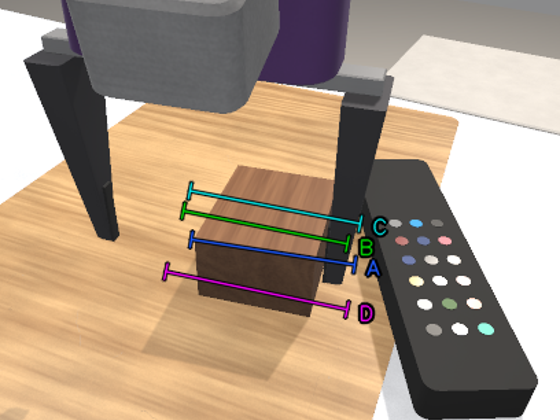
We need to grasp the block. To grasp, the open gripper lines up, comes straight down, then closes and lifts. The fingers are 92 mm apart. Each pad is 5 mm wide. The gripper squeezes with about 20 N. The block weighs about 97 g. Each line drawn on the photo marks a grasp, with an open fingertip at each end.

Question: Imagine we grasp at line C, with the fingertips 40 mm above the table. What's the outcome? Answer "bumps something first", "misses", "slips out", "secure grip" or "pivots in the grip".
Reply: misses
